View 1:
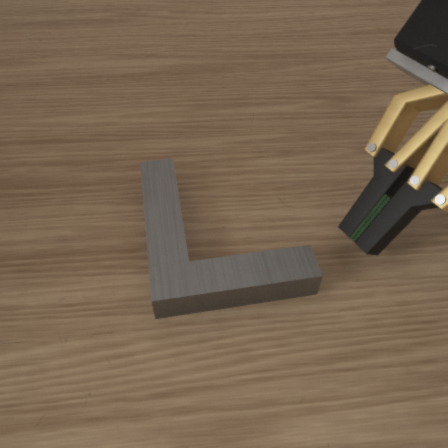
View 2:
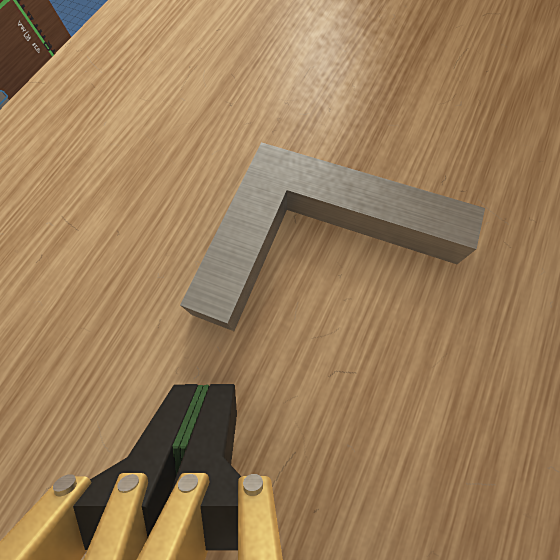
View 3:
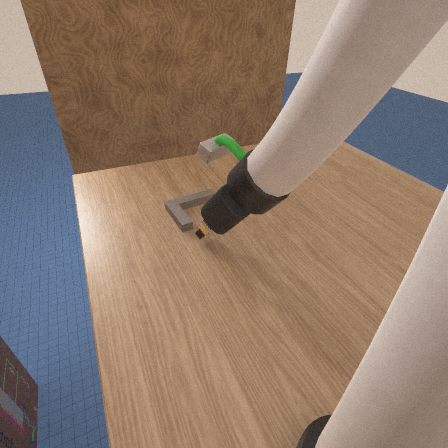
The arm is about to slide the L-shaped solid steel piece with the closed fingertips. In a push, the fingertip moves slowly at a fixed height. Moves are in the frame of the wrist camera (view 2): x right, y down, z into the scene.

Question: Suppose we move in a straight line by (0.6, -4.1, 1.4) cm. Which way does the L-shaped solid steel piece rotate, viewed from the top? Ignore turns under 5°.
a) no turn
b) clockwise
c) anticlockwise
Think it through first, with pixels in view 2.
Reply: The push goes from (205, 400) to (227, 287).
In view 2, it goes mostly up.
The center of mass is at (313, 220).
The push's line passes left of the center of mass.
Pushing up, left of the center of mass, turns it clockwise.
Answer: b

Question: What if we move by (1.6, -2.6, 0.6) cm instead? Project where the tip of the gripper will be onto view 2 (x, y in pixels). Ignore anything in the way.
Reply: (250, 326)

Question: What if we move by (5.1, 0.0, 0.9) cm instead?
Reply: (340, 392)
